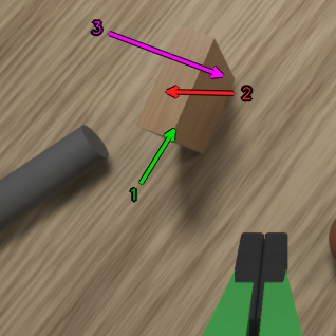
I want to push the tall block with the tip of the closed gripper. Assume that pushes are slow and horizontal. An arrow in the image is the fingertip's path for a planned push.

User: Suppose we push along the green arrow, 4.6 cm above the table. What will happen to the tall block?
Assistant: It slides along with almost no turn.
